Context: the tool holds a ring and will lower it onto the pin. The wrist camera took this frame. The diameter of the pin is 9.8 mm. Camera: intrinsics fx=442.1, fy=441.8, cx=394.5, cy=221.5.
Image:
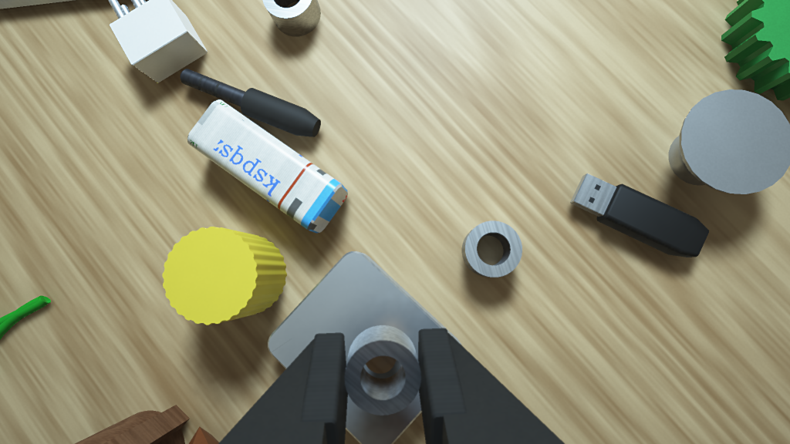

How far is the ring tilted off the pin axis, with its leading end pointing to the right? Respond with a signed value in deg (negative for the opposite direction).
-6

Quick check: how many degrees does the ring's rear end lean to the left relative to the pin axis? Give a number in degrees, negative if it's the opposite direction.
-6

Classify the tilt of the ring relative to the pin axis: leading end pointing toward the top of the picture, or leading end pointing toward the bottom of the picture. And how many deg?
9° up

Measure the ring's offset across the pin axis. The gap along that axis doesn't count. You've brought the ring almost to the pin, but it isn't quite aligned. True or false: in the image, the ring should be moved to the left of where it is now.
True

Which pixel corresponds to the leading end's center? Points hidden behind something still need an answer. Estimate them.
(382, 358)

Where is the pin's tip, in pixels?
(380, 356)

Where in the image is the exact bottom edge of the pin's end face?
(380, 373)

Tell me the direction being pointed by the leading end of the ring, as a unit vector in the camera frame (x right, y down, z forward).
[-0.04, -0.05, 1.00]

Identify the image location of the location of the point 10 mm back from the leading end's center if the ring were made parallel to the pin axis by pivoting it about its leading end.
(378, 365)

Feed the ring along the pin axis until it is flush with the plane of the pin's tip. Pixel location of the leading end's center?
(383, 356)
